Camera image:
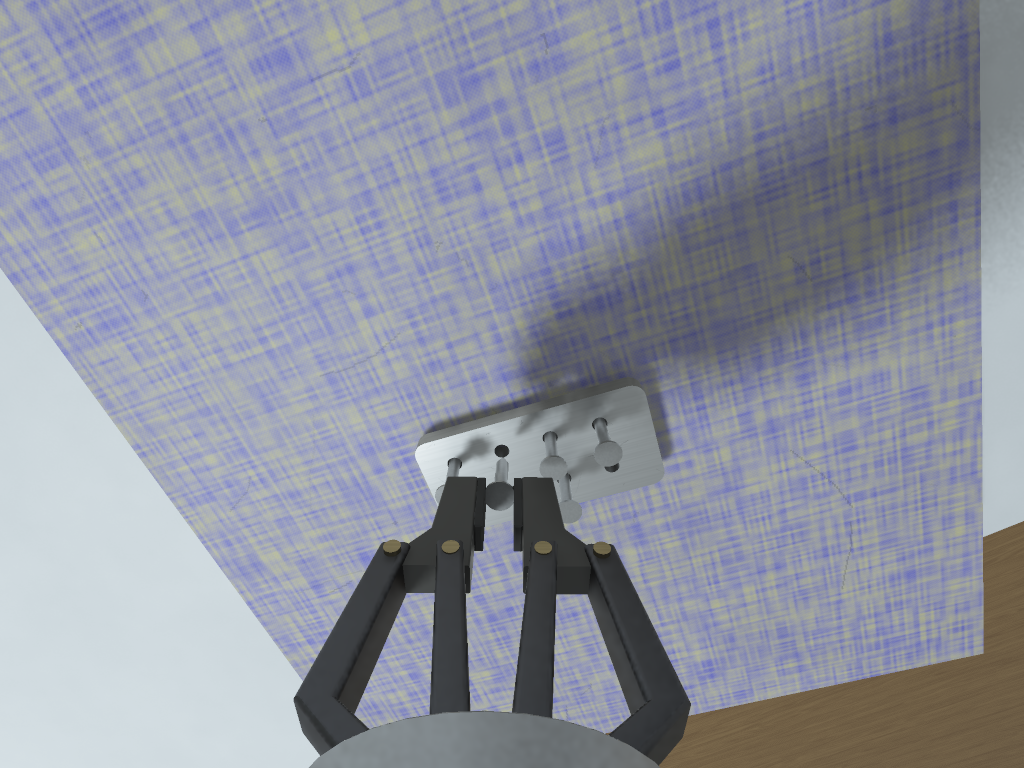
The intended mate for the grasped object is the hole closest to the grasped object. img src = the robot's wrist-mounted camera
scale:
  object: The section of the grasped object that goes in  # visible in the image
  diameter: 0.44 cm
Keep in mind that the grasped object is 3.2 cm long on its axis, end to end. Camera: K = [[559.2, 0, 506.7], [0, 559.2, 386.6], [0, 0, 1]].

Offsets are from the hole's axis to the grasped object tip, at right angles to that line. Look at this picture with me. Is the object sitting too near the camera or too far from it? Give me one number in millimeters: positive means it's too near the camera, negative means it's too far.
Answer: +3 mm
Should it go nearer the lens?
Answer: No
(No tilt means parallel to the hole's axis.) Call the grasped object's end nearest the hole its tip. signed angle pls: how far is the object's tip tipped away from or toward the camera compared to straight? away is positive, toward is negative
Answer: +11°
